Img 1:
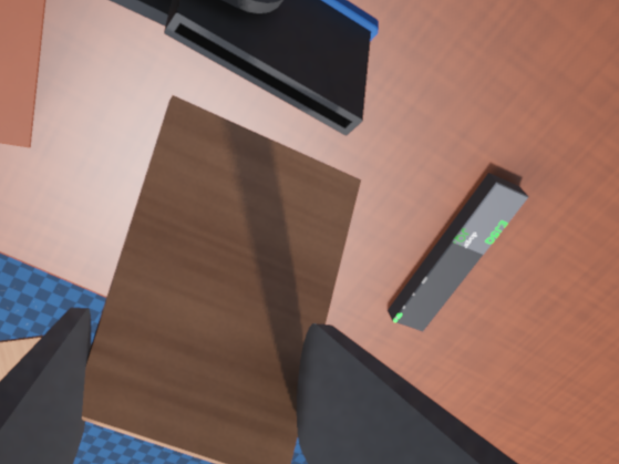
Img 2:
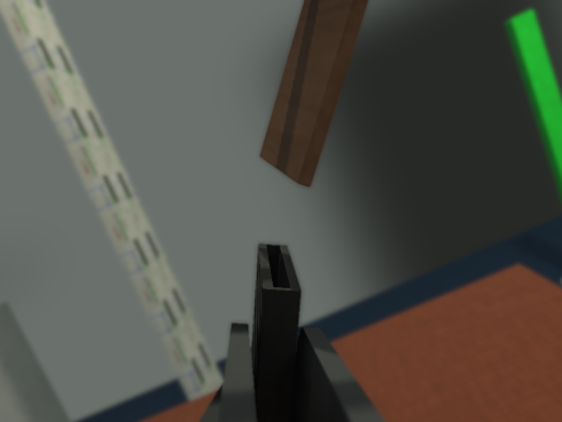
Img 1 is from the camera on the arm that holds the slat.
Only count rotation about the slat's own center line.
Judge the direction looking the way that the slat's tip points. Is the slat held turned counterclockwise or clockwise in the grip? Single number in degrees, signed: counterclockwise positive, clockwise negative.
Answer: -15
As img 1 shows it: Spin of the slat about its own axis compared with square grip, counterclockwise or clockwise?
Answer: Clockwise
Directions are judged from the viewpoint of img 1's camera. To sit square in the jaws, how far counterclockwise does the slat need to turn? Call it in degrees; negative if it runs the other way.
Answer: 15
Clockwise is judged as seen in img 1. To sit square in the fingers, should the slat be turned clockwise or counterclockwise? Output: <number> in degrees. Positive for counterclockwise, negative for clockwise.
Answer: 15
